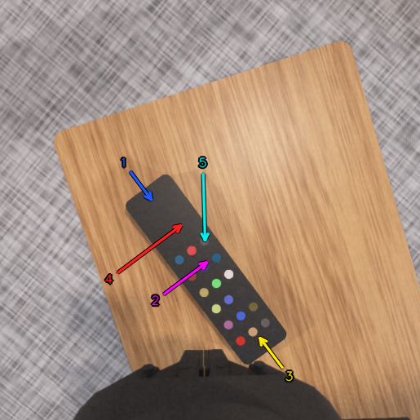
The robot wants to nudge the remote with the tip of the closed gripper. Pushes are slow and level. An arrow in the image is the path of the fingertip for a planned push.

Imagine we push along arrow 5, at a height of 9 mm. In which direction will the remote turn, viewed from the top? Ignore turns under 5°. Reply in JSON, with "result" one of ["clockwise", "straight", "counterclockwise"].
{"result": "counterclockwise"}
